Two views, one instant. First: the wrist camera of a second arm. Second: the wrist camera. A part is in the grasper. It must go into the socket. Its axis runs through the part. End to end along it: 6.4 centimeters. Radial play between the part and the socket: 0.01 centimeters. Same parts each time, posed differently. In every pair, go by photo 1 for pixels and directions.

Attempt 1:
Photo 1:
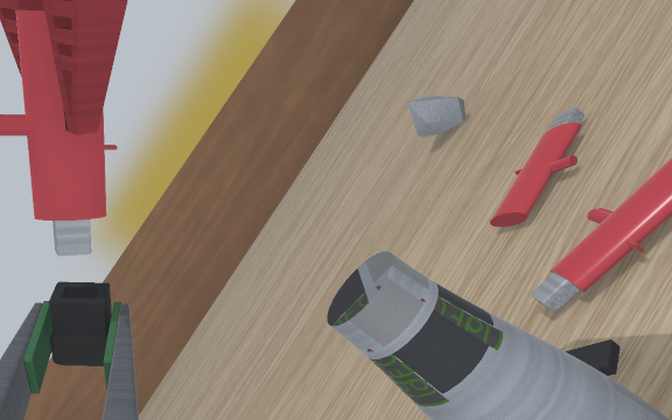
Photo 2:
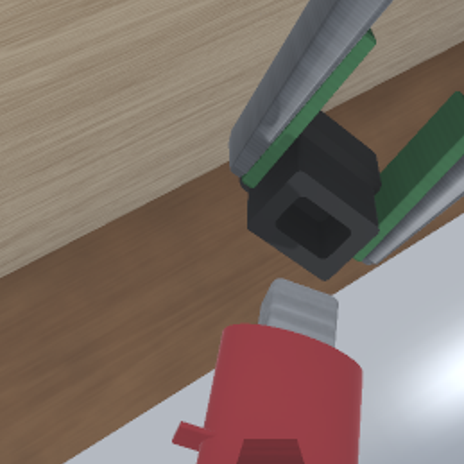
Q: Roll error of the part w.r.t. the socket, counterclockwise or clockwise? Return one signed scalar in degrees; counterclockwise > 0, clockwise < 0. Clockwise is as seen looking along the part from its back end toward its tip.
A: 19
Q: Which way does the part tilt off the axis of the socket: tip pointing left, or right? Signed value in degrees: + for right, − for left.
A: -3

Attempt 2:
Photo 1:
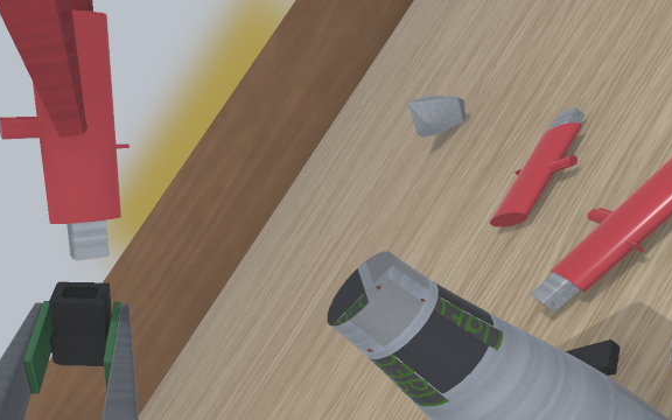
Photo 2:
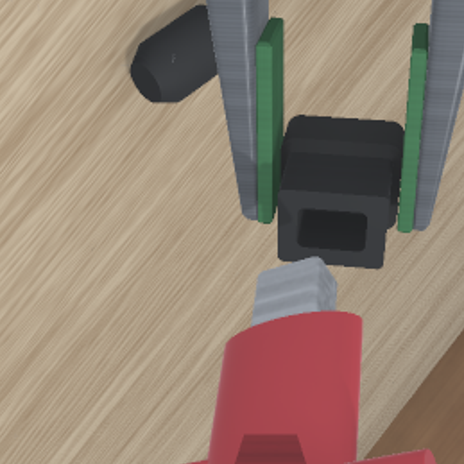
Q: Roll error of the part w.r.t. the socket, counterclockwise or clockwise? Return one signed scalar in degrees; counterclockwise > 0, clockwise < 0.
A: 26
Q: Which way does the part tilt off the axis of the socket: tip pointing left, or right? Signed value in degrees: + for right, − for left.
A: 0

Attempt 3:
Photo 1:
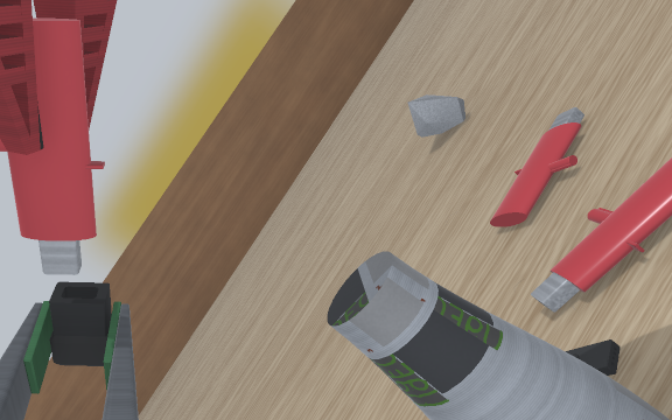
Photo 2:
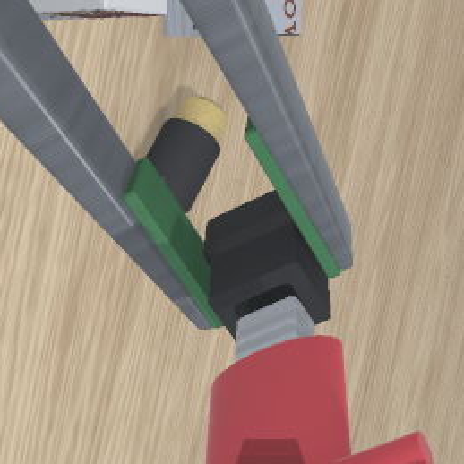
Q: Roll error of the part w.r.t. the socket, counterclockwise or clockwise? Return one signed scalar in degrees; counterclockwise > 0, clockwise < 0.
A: 1
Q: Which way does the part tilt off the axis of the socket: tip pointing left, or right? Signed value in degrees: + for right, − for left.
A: 0

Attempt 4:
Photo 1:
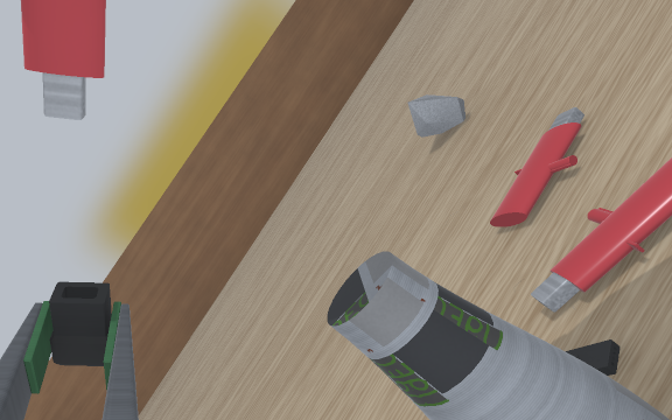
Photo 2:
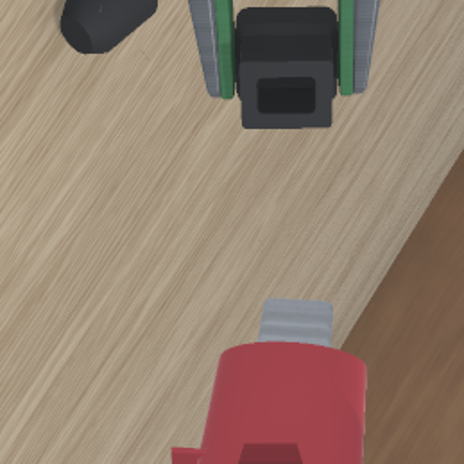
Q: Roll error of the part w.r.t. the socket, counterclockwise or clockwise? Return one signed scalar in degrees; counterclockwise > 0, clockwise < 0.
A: -1
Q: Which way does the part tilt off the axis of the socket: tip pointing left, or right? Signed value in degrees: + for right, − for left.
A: -5

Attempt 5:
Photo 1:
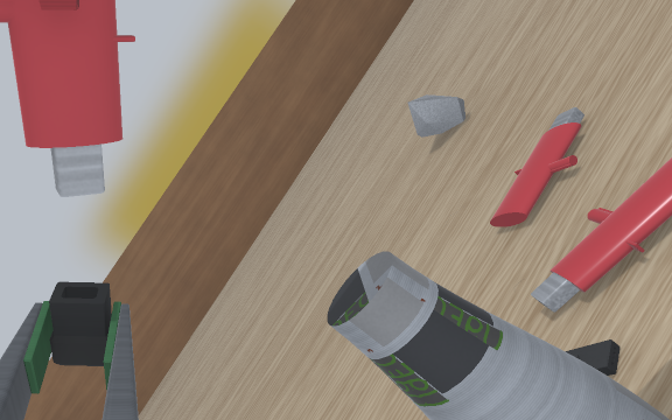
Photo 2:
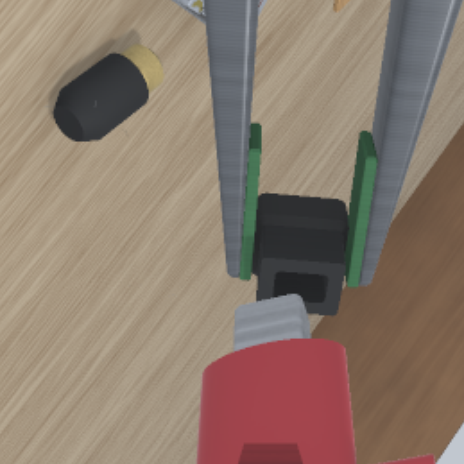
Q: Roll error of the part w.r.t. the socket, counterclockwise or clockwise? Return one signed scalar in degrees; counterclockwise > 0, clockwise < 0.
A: 21
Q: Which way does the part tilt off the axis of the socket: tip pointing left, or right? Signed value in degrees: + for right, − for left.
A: 0

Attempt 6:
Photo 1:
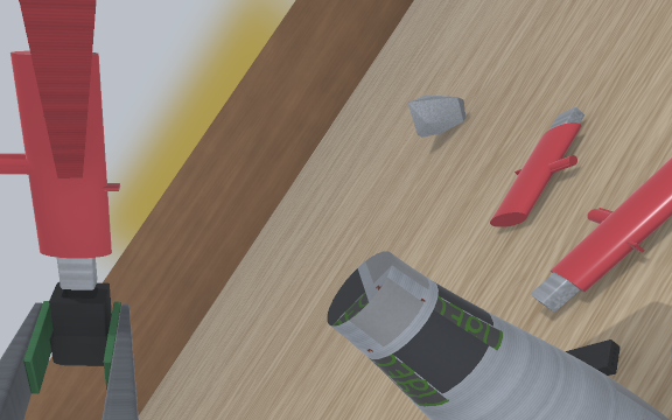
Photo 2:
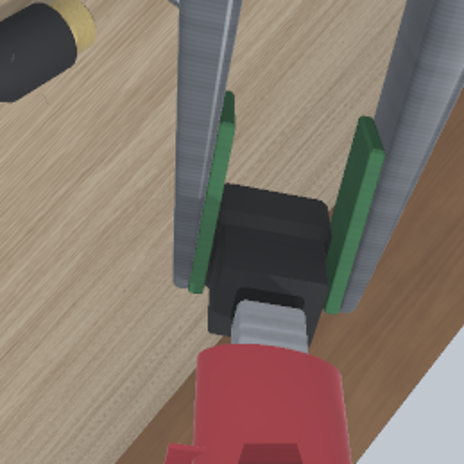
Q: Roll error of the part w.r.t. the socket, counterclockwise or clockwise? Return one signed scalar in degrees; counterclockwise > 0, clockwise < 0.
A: 0
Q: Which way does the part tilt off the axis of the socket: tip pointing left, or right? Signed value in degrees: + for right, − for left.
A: 0
